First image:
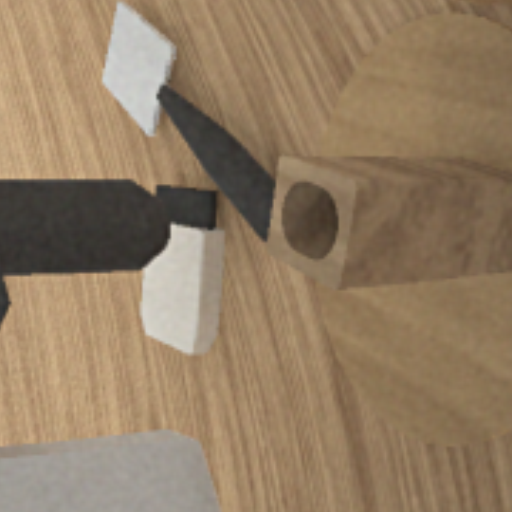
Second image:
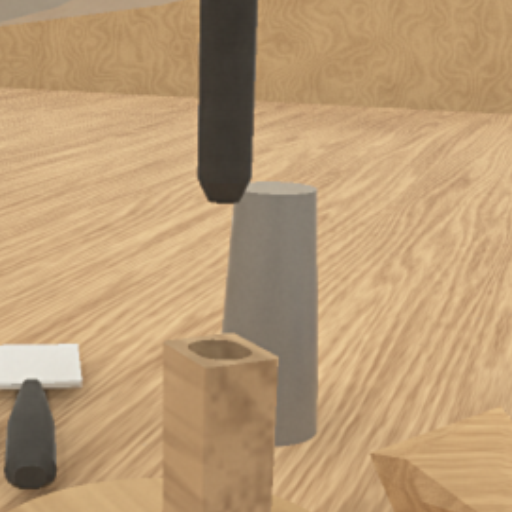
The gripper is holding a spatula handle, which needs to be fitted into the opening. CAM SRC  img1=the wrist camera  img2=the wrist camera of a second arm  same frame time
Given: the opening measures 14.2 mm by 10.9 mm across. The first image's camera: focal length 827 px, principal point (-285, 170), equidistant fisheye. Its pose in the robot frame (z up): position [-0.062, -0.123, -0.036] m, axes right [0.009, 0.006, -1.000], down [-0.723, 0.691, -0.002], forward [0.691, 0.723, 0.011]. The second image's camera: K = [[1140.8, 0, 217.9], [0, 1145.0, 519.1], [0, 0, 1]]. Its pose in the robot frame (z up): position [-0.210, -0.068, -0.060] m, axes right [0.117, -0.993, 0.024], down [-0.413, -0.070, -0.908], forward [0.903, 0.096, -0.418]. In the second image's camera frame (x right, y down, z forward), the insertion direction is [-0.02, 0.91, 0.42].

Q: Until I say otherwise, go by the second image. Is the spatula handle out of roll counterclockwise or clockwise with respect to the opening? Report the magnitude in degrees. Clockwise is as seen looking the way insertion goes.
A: clockwise, 32°
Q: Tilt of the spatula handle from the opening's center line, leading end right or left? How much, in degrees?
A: 0°
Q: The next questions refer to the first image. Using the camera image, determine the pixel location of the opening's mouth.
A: (308, 220)
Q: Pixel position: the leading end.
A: (157, 224)
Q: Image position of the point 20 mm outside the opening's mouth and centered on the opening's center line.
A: (204, 223)
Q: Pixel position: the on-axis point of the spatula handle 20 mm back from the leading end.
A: (24, 226)
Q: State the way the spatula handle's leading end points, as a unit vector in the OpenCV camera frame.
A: [1.00, 0.00, -0.01]
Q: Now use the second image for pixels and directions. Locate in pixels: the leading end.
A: (224, 200)
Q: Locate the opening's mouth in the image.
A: (219, 349)
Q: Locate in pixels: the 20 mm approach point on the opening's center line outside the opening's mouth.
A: (222, 244)
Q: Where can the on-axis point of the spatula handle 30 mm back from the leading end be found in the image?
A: (228, 20)
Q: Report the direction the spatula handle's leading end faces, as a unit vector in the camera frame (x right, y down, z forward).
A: [-0.02, 0.91, 0.42]
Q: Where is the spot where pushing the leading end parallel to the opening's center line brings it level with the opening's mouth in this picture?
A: (220, 349)
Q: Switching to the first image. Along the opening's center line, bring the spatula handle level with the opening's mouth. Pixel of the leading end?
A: (309, 220)
